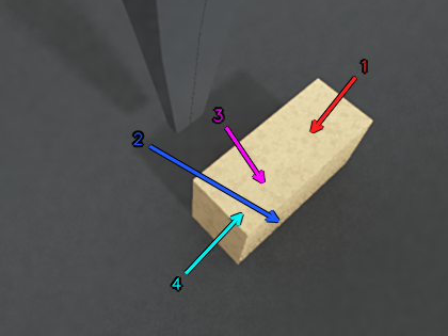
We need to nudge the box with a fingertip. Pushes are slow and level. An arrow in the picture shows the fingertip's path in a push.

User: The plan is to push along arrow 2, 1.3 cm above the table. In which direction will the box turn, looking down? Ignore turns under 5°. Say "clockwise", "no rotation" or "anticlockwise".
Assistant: anticlockwise
